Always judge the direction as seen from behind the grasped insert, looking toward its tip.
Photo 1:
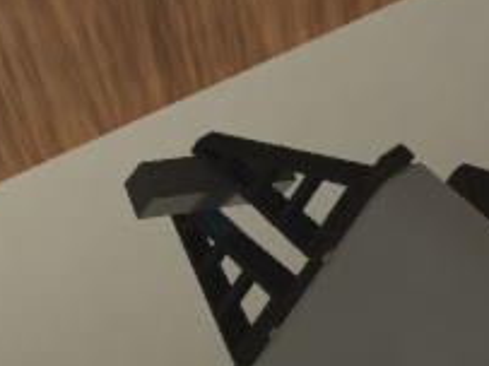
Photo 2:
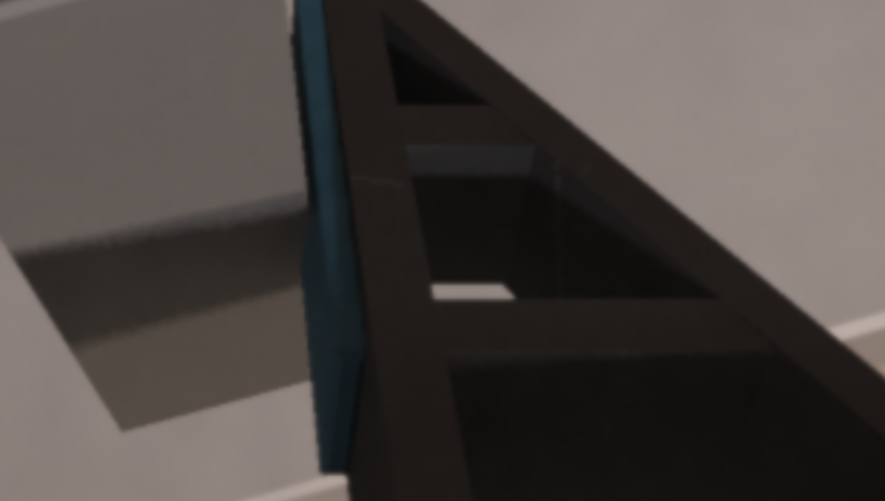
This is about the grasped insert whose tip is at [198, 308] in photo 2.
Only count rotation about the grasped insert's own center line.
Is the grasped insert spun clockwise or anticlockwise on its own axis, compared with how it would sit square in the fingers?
Anticlockwise

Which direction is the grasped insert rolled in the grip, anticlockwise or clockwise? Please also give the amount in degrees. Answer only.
Anticlockwise, 14°
